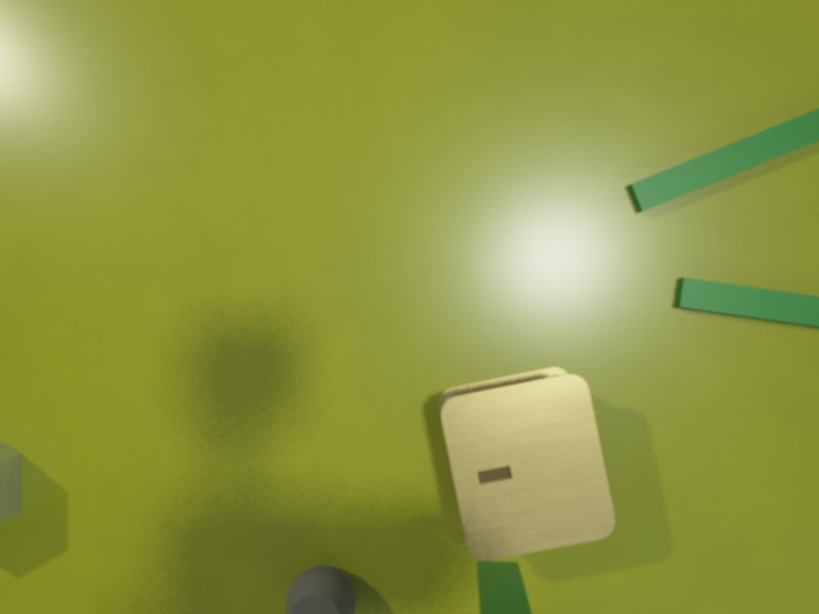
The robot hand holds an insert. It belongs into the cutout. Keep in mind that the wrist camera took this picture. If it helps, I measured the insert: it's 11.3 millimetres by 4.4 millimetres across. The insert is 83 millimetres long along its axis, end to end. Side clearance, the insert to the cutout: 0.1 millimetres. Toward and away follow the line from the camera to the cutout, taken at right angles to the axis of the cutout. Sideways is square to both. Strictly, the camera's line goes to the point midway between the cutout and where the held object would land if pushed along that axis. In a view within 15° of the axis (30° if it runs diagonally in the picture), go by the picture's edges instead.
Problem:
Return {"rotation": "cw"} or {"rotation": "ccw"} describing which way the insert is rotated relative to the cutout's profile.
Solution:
{"rotation": "cw"}
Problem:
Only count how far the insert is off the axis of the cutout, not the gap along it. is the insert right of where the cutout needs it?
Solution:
no
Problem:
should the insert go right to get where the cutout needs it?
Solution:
yes
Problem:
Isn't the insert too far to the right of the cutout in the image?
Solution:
No
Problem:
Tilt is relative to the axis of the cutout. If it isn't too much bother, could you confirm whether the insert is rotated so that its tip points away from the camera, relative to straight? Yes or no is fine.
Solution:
Yes
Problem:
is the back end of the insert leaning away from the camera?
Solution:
no
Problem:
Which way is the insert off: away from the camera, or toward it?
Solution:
away
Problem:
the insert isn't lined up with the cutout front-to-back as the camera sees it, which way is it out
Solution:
back, away from the camera
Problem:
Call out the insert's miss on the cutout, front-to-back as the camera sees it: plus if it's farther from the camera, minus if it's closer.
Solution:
+12.8 mm
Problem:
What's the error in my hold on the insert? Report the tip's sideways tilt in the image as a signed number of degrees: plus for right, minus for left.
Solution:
2°
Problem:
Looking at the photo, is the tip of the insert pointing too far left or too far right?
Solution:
It's pointing too far right.
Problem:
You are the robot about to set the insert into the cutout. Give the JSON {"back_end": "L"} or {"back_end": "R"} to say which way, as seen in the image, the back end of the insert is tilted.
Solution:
{"back_end": "L"}
